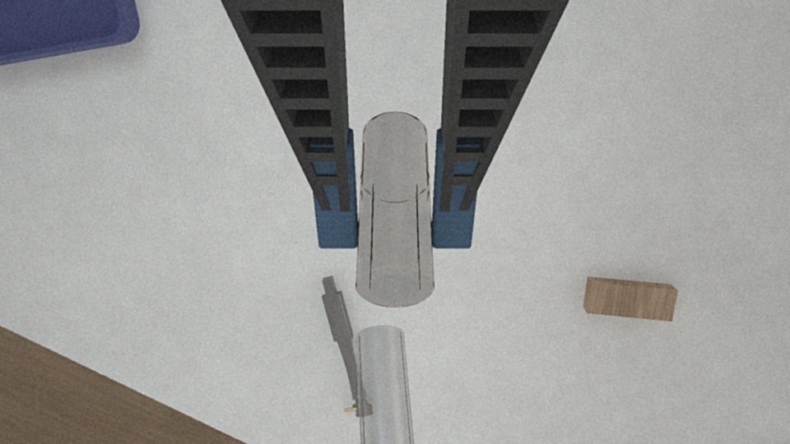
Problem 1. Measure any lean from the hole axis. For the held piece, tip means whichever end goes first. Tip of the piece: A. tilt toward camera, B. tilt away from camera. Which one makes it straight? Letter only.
B
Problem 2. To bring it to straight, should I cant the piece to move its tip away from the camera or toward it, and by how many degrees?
Tip away from the camera, 3°
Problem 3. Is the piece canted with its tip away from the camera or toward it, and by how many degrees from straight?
Tip toward the camera, 3°
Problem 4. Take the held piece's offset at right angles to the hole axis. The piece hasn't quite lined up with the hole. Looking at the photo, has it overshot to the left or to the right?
It has overshot to the left.
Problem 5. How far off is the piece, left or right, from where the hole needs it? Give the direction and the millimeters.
3.3 mm left
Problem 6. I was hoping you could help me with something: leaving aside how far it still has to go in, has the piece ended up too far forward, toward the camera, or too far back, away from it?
back
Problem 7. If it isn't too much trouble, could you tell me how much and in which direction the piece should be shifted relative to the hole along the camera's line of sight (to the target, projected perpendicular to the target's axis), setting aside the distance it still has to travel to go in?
5.0 mm toward the camera
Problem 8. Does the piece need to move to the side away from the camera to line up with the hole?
No
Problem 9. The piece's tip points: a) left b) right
a
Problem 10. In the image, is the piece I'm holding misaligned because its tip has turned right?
No
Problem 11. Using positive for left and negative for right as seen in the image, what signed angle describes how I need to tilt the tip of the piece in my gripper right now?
-5°
